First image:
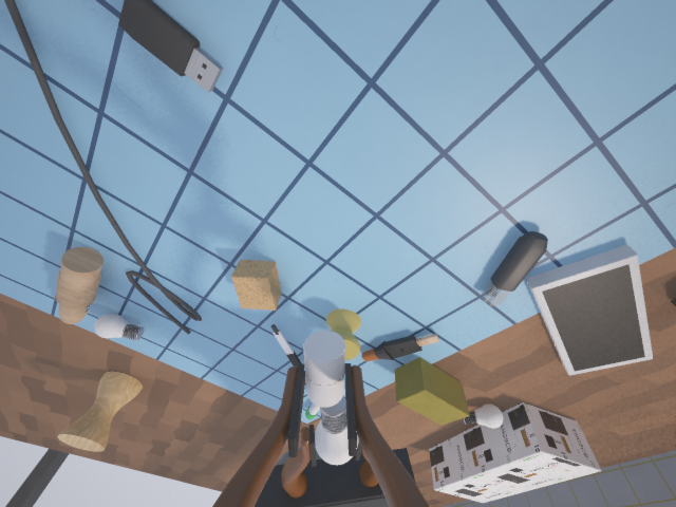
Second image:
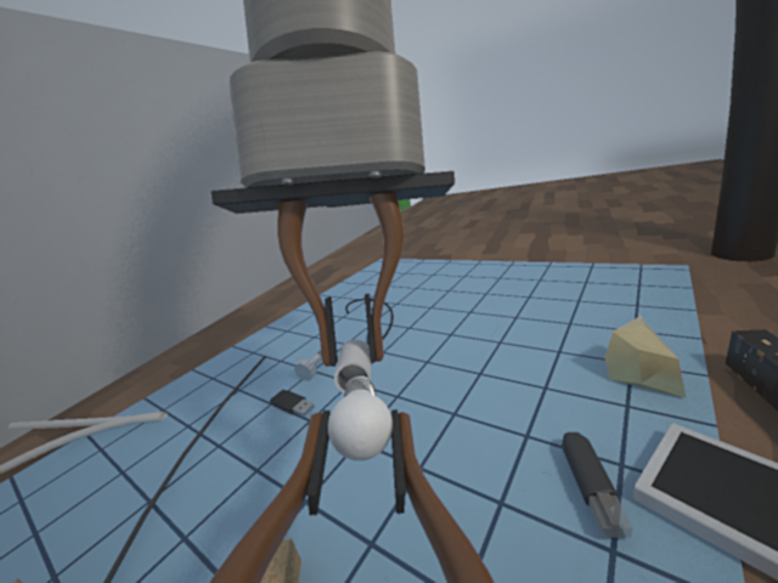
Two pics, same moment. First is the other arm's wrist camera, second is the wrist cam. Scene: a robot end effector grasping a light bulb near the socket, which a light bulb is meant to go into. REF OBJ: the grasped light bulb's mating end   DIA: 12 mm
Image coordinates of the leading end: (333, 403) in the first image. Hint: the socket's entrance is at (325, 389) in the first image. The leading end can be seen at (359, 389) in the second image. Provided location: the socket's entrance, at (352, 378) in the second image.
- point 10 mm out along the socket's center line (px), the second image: (351, 390)
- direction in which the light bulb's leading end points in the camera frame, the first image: [-0.05, -0.88, -0.47]
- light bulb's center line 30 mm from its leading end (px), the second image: (360, 434)
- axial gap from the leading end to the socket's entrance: 9.4 mm

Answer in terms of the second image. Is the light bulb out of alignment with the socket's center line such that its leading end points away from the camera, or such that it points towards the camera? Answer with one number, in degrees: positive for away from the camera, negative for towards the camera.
3

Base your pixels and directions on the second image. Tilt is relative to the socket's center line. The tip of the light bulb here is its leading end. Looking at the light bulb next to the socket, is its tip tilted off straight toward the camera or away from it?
Its tip is tilted off away from the camera.

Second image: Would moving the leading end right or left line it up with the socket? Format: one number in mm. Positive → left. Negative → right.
3.2
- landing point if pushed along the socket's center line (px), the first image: (333, 389)
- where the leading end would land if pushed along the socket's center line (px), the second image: (360, 378)
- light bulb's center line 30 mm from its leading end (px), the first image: (336, 444)

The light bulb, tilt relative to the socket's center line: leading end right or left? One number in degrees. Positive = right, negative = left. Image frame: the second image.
-2
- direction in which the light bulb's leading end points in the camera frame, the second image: [-0.09, -0.18, 0.98]
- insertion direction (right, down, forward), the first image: [0.01, -0.86, -0.51]

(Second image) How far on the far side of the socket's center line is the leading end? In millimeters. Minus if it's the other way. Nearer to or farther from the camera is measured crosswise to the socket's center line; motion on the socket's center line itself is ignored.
-0.4

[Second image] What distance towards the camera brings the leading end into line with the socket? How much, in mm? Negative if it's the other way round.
-0.4
